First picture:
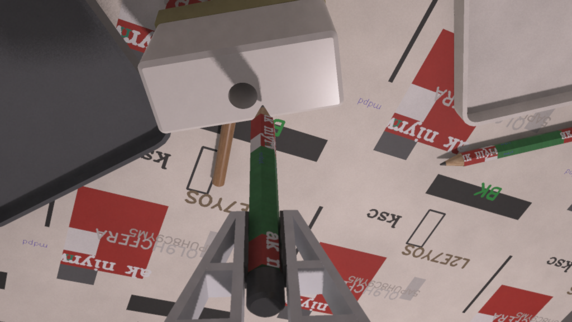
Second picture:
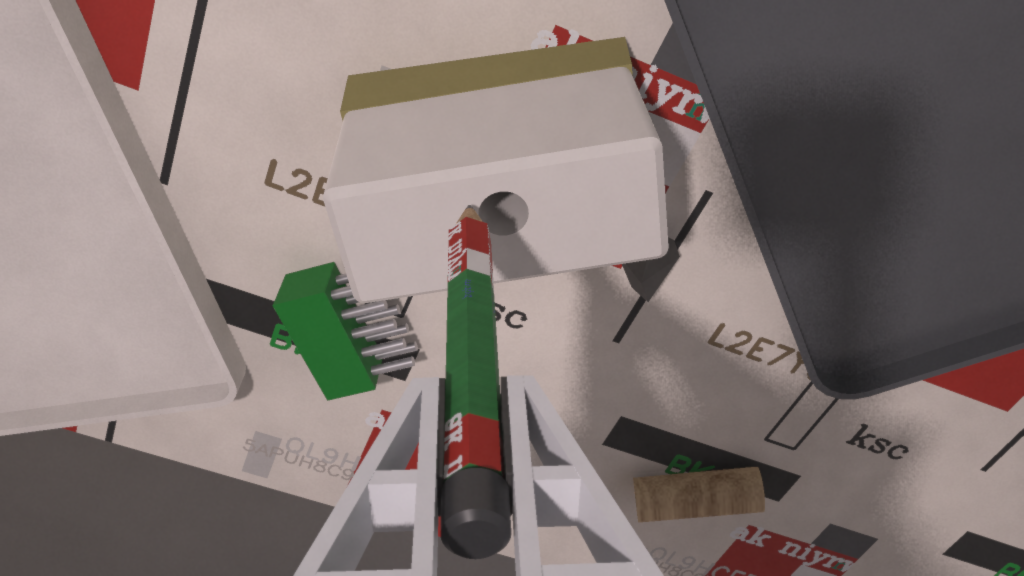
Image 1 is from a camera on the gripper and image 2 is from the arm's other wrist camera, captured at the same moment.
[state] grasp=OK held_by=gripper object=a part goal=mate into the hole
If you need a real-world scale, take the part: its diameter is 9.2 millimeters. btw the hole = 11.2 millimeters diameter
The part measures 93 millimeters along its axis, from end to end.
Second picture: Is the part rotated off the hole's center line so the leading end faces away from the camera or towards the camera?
Away

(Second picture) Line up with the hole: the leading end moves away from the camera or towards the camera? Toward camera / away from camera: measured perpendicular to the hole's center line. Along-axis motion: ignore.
Away

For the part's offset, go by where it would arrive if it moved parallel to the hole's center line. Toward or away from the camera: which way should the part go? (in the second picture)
Away from the camera

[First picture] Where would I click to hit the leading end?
(262, 106)

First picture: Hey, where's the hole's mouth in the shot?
(242, 96)

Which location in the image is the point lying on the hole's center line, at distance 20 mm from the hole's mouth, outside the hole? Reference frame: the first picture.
(241, 122)

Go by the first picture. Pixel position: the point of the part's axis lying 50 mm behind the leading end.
(263, 189)

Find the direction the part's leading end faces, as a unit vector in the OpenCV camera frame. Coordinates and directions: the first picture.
[-0.05, -0.59, 0.81]

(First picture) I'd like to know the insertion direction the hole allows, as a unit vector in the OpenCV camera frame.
[-0.05, -0.56, 0.83]

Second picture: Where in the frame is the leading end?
(469, 206)

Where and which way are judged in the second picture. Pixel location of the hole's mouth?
(503, 213)

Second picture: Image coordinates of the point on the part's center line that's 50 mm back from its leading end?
(472, 342)

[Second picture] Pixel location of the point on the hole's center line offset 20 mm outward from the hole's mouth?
(507, 262)

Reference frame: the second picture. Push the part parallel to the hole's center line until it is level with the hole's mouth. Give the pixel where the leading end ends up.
(469, 201)

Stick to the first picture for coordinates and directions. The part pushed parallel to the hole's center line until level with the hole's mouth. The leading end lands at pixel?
(262, 103)

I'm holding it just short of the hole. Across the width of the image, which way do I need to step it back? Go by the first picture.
To the left.

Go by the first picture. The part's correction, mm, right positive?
-8 mm
